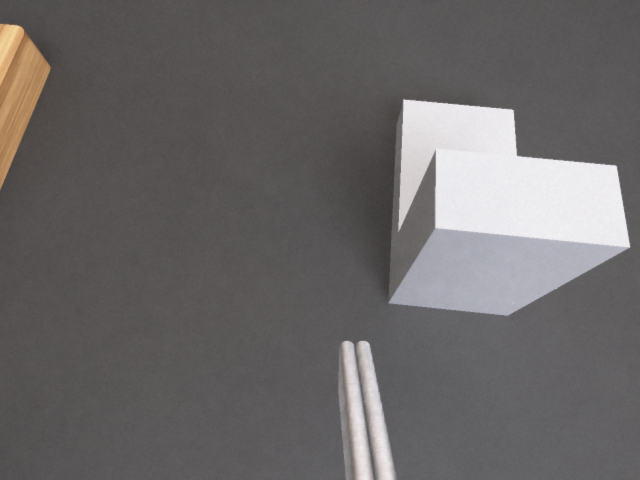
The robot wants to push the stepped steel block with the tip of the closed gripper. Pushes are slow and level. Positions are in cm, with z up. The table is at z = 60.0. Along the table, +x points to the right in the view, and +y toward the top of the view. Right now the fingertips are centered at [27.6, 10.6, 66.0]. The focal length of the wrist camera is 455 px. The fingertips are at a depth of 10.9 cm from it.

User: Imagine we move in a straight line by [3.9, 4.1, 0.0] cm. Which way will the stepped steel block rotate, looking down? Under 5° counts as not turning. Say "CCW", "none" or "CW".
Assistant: none

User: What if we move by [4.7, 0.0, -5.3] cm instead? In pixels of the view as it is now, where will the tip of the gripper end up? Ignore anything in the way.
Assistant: [475, 384]

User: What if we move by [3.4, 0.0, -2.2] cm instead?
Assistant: [464, 376]
